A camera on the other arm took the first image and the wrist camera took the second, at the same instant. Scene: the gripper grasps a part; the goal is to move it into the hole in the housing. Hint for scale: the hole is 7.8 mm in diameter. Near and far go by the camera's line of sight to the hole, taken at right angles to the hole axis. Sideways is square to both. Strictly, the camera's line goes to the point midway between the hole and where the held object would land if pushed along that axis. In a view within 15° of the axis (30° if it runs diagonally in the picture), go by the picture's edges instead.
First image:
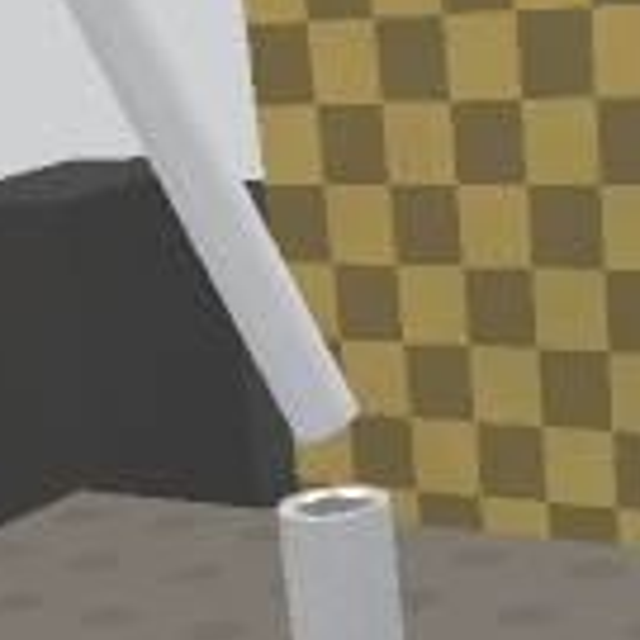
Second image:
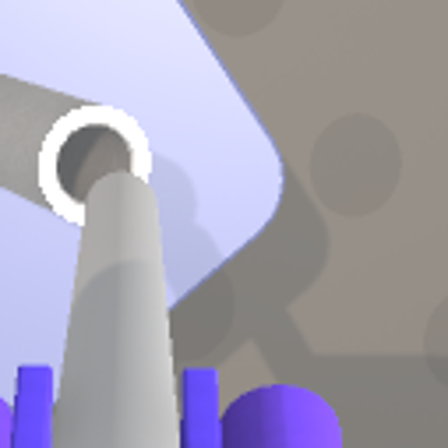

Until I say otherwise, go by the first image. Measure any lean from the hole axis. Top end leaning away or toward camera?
toward
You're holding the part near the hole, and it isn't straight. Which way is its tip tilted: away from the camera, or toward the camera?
away
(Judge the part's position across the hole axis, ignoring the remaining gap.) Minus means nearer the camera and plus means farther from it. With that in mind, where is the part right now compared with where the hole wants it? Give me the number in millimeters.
-2.9 mm
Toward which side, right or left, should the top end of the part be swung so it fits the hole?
right
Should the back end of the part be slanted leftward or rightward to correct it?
It should be slanted rightward.
